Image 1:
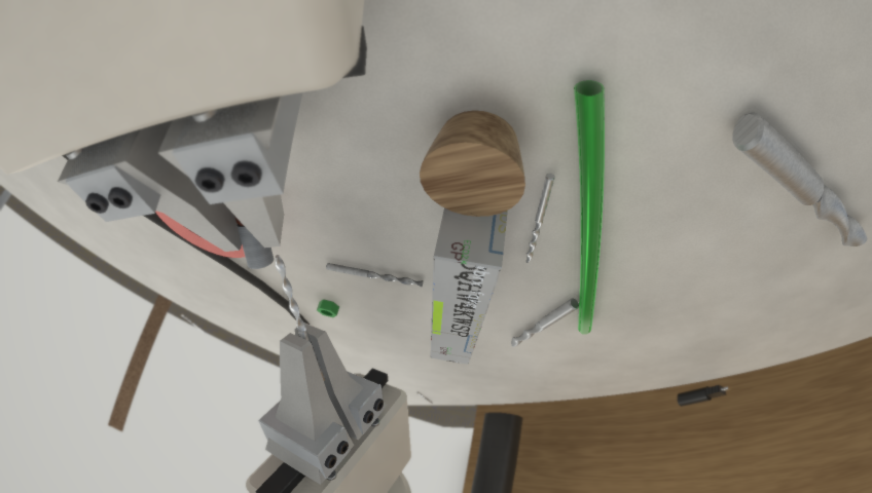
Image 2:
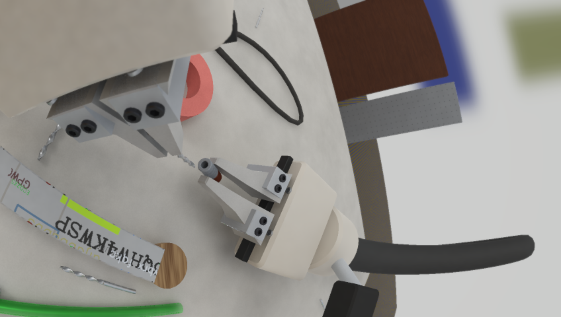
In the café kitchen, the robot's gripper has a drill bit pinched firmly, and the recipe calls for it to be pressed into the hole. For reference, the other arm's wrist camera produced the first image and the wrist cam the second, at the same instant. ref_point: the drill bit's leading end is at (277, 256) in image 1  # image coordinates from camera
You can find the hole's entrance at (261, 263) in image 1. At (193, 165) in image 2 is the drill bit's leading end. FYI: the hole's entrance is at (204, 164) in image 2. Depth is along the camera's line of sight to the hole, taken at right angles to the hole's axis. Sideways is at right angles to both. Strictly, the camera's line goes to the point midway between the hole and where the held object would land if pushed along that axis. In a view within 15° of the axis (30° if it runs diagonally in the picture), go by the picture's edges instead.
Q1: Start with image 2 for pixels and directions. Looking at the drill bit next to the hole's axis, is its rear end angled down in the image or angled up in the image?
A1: Down
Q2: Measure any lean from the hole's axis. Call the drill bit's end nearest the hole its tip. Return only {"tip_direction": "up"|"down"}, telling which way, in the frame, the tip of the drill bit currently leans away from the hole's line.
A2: {"tip_direction": "up"}
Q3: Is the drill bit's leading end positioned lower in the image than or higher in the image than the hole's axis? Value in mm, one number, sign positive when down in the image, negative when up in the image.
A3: 0.9
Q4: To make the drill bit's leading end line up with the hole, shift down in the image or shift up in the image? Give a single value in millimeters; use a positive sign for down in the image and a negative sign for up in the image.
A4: -0.9
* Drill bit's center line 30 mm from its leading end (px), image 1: (303, 333)
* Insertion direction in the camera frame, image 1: [-0.07, -0.91, -0.41]
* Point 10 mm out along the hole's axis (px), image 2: (198, 157)
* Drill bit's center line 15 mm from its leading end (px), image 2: (183, 158)
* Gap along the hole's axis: 0.5 mm
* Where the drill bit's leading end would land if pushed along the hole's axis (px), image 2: (193, 166)
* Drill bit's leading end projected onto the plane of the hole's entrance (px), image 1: (276, 254)
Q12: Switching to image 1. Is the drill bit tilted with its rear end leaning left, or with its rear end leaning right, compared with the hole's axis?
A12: Right
